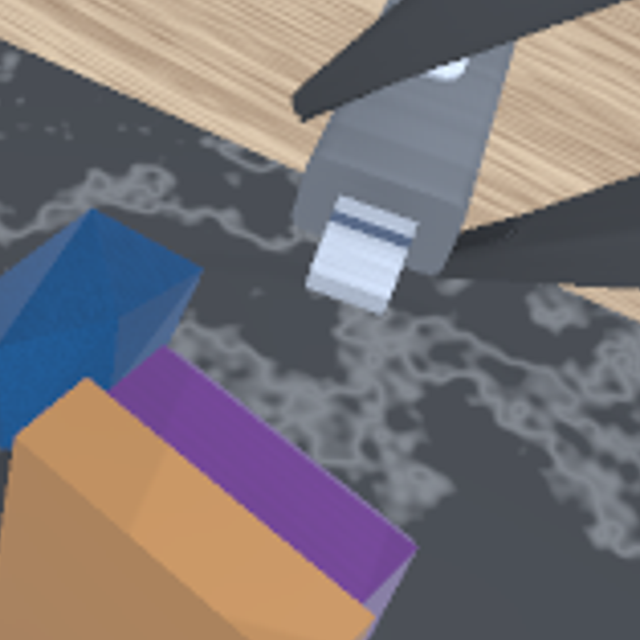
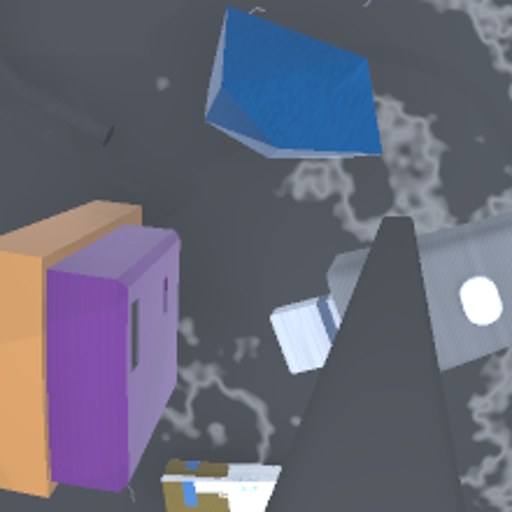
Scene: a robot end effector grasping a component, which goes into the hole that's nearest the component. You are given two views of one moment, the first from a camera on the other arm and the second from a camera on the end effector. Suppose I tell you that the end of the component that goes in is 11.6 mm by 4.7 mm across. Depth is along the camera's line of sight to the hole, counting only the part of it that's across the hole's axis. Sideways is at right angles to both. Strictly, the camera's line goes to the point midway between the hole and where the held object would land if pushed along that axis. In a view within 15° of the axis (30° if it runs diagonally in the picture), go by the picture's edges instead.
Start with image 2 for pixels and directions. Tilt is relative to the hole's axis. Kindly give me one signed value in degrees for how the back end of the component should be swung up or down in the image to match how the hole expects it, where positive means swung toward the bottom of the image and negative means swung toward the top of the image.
+17°

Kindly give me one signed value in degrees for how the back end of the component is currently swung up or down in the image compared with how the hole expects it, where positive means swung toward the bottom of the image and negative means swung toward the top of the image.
-17°
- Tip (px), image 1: (346, 293)
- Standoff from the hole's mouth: 27.4 mm
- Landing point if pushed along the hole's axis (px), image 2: (131, 326)
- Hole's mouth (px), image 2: (134, 335)
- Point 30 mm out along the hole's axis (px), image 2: (296, 350)

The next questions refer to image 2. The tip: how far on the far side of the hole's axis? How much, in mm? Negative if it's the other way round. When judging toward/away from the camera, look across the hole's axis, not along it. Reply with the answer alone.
-3.9

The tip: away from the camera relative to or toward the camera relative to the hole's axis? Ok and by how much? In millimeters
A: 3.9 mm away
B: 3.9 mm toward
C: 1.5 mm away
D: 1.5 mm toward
B
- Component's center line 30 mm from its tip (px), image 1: (409, 129)
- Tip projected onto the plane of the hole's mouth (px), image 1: (221, 403)

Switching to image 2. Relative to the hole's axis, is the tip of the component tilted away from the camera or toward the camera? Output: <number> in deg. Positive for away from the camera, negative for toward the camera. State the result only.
16
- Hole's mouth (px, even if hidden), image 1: (231, 429)
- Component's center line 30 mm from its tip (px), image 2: (443, 296)

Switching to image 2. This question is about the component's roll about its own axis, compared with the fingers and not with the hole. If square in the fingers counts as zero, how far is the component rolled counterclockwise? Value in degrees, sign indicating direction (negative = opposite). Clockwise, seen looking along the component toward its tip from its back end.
-30

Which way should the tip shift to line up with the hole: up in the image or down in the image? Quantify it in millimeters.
Down, 1.5 mm
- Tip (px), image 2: (282, 341)

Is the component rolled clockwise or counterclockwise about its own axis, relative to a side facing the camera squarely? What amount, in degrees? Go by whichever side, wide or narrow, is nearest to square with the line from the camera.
Counterclockwise, 15 degrees
